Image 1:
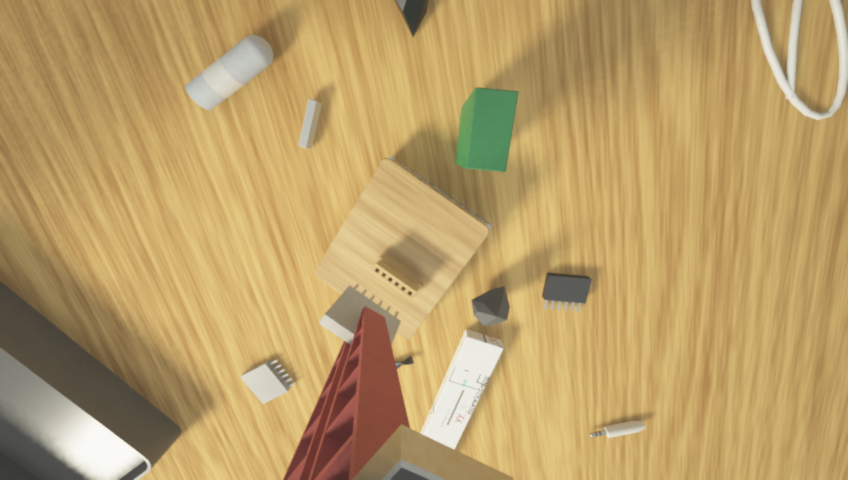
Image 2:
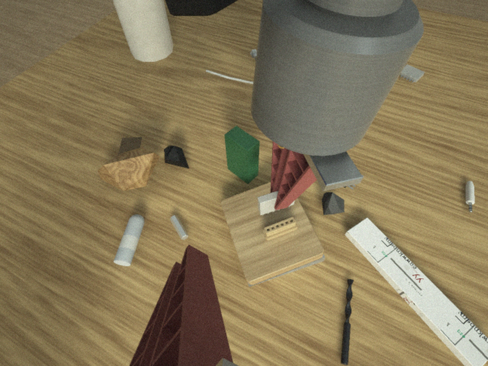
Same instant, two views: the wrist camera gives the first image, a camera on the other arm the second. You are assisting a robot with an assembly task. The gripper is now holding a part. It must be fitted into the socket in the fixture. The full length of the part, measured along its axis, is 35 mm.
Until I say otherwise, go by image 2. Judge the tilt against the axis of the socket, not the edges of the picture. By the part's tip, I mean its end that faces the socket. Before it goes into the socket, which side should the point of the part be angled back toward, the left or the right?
It should be angled back toward the right.

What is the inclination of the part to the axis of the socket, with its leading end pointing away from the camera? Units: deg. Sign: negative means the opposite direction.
5
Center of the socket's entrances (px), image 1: [393, 281]
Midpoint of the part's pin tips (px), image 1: [377, 299]
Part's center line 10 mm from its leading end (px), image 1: [371, 308]
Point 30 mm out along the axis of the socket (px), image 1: [380, 299]
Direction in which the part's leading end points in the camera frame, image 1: [0.15, -0.31, 0.94]
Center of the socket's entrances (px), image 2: [279, 225]
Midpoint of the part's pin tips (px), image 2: [275, 210]
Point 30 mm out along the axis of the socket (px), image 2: [277, 212]
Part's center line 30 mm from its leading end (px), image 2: [276, 197]
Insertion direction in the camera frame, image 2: [0.16, 0.51, 0.84]
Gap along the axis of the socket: 33.4 mm
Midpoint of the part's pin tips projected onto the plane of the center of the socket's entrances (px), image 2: [278, 224]
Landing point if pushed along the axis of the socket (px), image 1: [392, 279]

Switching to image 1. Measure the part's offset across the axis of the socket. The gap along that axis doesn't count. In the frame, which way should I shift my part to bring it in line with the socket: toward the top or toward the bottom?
bottom
